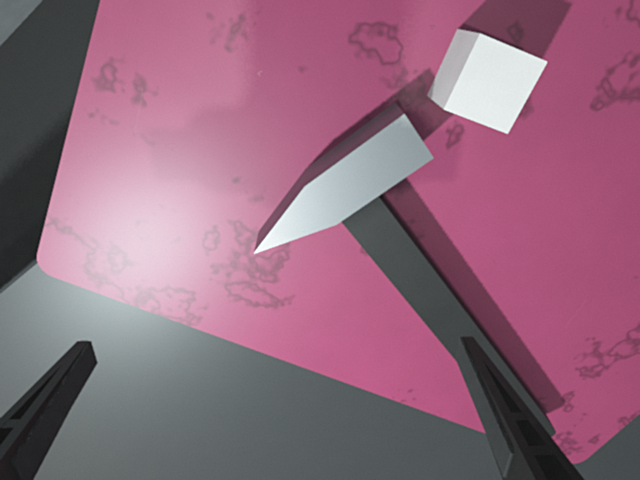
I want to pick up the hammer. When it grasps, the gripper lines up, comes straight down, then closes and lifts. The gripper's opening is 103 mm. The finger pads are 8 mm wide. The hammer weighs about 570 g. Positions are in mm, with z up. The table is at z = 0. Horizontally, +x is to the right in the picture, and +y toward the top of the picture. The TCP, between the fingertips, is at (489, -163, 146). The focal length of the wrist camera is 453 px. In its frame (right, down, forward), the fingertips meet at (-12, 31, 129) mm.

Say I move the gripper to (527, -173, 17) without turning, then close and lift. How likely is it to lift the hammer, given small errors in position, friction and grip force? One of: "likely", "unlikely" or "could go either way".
could go either way
